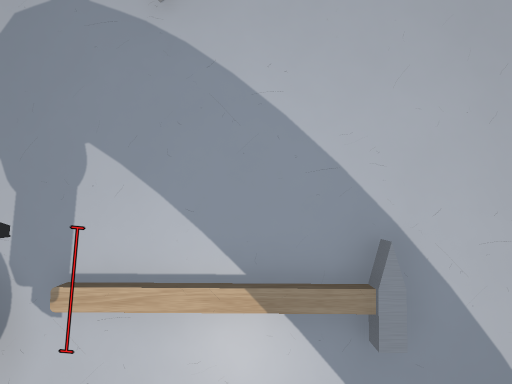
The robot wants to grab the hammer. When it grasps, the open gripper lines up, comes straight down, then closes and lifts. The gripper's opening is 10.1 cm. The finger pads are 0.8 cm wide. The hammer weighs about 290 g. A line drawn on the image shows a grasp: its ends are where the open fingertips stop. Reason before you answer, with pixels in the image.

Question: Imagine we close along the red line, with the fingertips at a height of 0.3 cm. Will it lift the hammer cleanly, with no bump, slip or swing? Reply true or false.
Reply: Open fingertips: (66, 351) and (77, 227)
Way in: clear.
The fingers overlap it by 1.3 cm from their tips.
Width at the pads: 1.9 cm
Once gripped, the pads press on it head-on.
Weight: about 290 g
Center of mass: (357, 302), 23.4 cm horizontally from the middle of where it's gripped
That's more twist than the pads can resist.
Answer: false
